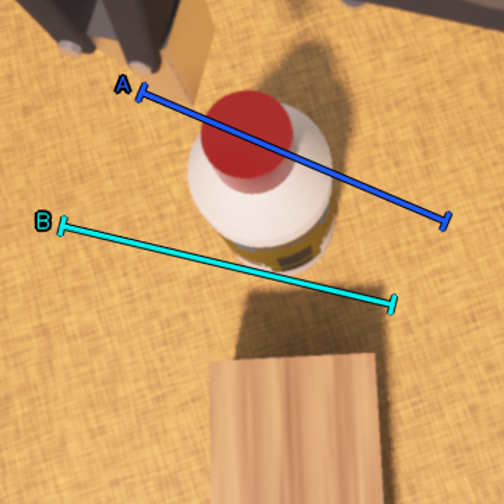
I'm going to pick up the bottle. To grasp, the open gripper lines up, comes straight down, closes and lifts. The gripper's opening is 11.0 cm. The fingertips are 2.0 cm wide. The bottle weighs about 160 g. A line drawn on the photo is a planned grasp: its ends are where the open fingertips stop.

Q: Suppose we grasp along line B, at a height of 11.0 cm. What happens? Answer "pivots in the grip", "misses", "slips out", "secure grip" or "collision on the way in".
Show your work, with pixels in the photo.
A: Open fingertips: (62, 226) and (392, 304)
Way in: clear.
Between the pads: nothing. They close 1.2 cm to the side of it.
Answer: misses
